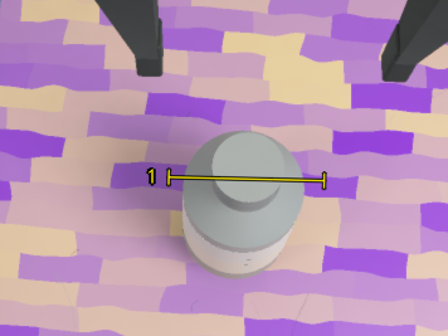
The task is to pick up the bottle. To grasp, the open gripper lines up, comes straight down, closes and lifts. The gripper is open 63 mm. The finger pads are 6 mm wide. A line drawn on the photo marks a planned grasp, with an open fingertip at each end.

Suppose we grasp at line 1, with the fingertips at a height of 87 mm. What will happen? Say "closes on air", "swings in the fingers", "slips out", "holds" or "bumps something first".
holds
